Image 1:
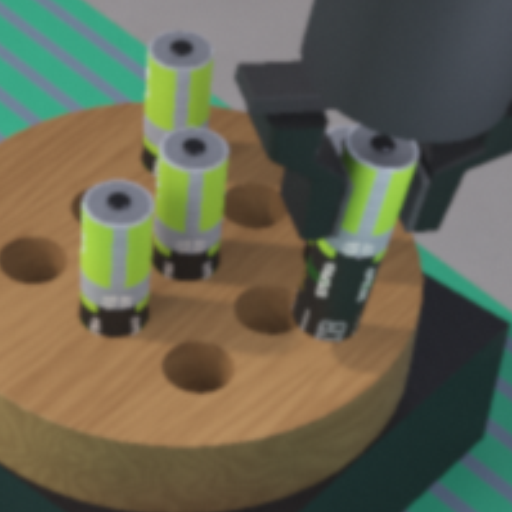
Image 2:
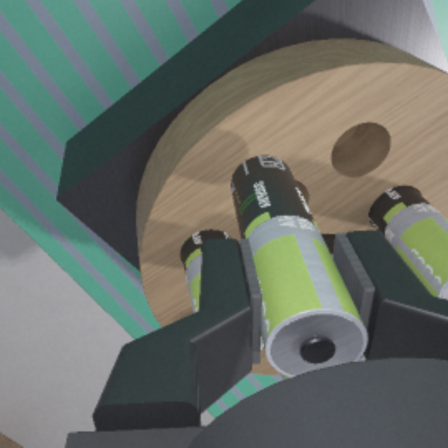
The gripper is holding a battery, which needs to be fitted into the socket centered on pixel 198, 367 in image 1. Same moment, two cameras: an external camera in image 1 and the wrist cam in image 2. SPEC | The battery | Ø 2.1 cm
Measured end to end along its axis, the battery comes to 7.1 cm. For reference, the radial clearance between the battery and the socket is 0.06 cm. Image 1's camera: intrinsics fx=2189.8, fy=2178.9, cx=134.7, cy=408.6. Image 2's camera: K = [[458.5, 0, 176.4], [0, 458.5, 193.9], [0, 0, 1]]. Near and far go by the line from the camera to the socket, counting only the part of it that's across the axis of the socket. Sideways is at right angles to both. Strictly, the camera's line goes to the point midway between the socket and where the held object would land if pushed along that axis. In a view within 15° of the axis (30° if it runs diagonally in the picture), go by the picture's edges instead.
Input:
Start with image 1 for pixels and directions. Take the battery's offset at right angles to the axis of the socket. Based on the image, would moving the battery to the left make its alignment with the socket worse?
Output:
No
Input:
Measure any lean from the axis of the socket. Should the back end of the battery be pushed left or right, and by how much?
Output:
Left, 7°
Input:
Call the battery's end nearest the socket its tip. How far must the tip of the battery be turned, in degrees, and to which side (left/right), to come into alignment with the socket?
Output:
7 degrees, right
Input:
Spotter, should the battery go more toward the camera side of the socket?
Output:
Yes
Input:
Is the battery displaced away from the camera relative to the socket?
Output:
Yes
